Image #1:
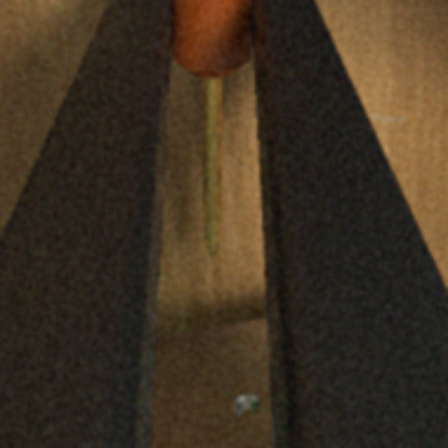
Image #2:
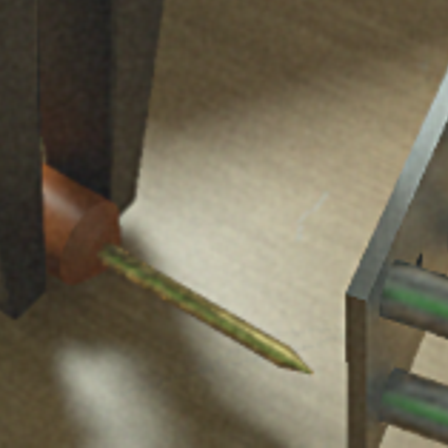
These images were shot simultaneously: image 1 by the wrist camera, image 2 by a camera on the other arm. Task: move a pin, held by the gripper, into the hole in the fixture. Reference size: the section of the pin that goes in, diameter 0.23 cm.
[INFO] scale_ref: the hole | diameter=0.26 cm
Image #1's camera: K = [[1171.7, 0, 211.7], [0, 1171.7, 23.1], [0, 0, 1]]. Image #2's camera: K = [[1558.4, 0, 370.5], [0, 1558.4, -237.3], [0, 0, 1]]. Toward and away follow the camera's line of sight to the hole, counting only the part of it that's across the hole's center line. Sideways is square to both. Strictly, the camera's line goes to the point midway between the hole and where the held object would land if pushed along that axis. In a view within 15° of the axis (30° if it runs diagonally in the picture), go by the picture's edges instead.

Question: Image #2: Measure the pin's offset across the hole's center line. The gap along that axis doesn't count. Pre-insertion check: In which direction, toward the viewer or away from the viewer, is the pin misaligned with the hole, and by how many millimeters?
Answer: Away from the viewer, 14.1 mm
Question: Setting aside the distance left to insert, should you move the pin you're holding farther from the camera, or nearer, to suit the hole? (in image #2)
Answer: Nearer
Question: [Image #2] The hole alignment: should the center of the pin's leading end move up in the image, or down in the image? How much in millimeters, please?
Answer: Up, 12.4 mm
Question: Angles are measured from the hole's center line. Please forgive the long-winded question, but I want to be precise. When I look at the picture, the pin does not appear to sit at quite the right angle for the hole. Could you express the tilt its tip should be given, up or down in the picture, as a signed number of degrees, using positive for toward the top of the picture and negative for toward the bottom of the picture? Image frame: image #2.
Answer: +9°
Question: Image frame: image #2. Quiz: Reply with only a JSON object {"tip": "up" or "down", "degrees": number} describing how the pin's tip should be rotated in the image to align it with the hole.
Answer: {"tip": "up", "degrees": 9}
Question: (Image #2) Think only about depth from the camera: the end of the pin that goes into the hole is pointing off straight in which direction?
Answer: Toward the camera
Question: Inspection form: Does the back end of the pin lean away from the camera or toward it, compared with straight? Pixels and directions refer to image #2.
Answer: The back end leans 9° away from the camera.
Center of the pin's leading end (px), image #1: [212, 258]
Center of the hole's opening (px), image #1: [246, 405]
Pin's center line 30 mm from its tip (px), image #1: [212, 54]
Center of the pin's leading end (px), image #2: [312, 373]
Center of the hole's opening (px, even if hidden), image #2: [399, 260]
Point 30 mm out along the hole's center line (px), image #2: [116, 168]
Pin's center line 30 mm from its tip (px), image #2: [91, 243]
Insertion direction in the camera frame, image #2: [0.93, 0.21, -0.29]
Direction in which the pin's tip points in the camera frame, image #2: [0.83, 0.29, -0.47]
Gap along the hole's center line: 8.0 mm
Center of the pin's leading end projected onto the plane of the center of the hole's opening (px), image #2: [386, 399]
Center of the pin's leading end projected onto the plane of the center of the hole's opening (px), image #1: [225, 305]
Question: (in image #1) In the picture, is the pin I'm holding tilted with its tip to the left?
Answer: Yes
